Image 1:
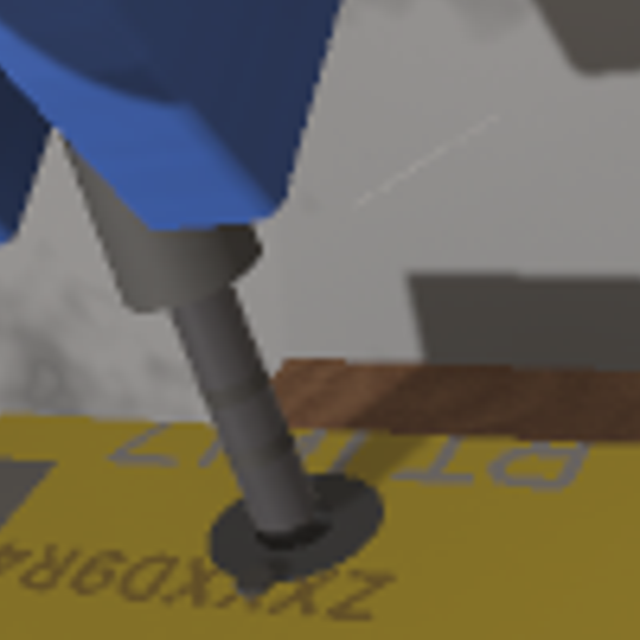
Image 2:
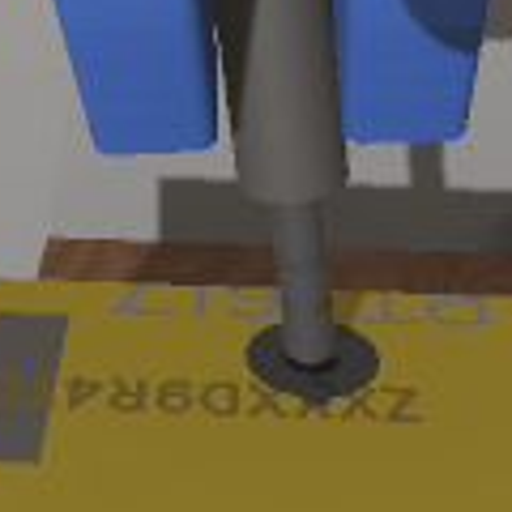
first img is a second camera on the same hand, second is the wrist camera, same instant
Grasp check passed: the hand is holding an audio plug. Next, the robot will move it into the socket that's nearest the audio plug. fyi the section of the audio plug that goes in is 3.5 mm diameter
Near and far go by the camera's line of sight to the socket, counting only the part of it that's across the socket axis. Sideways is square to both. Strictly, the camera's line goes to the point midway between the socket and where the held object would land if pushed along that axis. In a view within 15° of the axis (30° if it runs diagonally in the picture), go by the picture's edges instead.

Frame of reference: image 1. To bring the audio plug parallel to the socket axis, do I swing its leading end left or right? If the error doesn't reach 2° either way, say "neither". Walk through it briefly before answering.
Leading end at [290, 521]
10 mm back along its center line: [220, 349]
If it were straight, that would be at [244, 350]
The difference has a component of 22.7 px left
At about 20.16 px/mm, that's 22.7 / 20.16 = 1.1 mm
Its rear end leans asin(1.1 / 10) = 6° that way, so its leading end points right
Final answer: Left
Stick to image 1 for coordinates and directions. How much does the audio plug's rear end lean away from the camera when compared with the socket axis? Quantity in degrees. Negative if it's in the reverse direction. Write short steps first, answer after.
Leading end at [290, 521]
10 mm back along its center line: [220, 349]
If it were straight, that would be at [244, 350]
The difference has a component of 10.0 px away from the camera
At about 9.44 px/mm, that's 10.0 / 9.44 = 1.1 mm
Its rear end leans asin(1.1 / 10) = 6° that way, so its leading end points toward the camera
Final answer: +6
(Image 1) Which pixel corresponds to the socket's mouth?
[294, 526]
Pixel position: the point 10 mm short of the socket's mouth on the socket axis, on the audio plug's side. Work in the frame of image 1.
[248, 355]
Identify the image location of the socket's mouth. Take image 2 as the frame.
[312, 357]
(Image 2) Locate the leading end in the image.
[311, 354]
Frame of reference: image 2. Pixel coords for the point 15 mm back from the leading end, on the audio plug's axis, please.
[291, 163]
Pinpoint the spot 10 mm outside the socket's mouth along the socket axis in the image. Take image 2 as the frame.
[323, 235]
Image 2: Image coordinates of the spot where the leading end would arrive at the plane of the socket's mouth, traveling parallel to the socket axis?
[311, 358]
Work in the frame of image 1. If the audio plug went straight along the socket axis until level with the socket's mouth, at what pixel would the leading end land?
[292, 527]
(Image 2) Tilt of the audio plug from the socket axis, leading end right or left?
Right
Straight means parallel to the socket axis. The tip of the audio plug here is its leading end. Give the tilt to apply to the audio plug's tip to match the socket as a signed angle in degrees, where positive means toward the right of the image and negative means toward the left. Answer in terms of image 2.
-9°
